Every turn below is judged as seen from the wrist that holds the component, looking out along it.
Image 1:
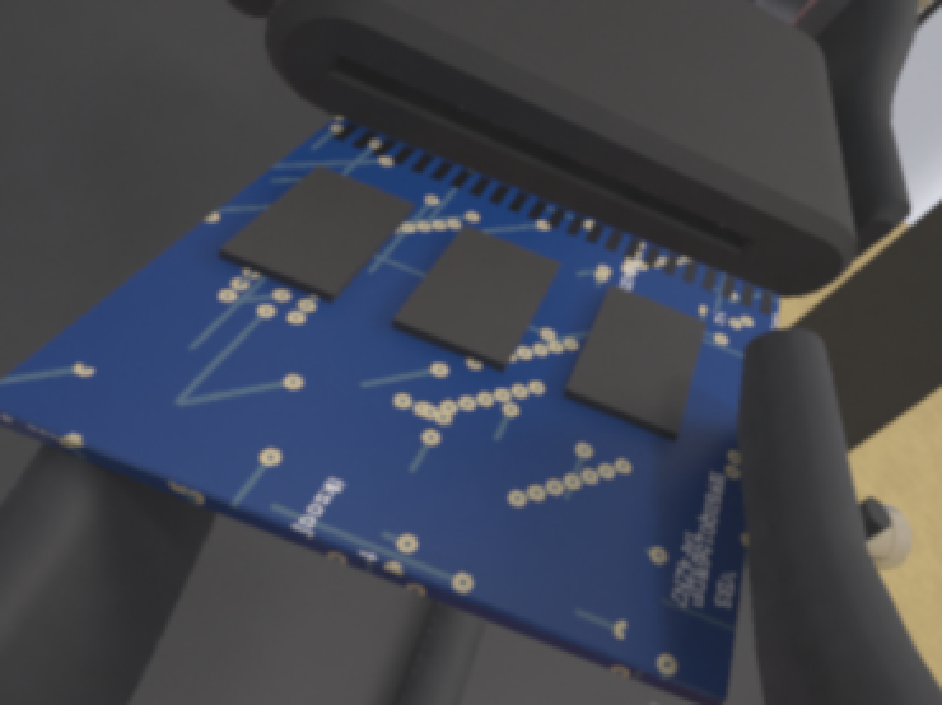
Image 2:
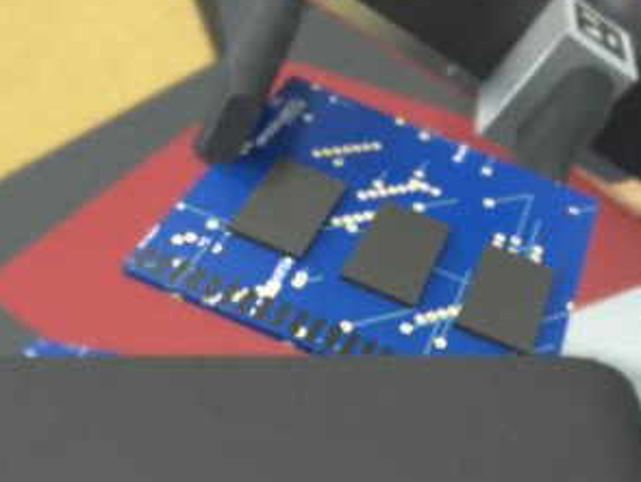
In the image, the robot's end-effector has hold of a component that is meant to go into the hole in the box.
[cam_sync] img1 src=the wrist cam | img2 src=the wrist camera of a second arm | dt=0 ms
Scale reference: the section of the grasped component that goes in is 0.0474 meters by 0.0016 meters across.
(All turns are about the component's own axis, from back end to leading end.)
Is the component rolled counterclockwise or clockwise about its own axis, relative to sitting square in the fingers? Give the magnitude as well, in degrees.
Clockwise, 19°

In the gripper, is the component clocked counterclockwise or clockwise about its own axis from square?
Clockwise
